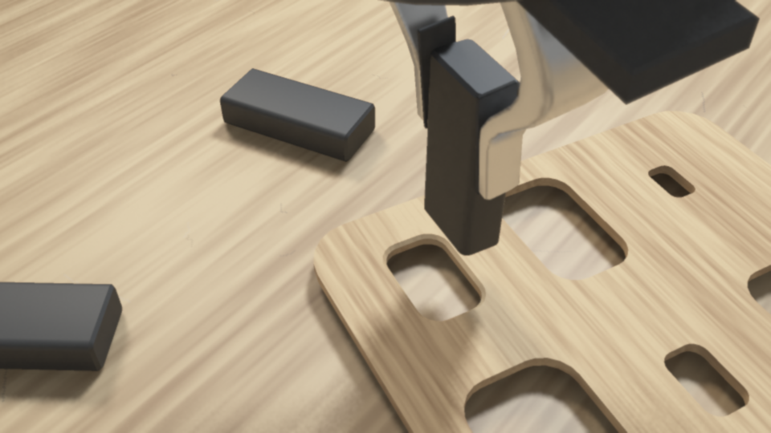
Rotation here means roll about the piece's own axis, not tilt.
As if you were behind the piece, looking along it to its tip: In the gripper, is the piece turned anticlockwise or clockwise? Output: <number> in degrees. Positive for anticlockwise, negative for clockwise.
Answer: 0
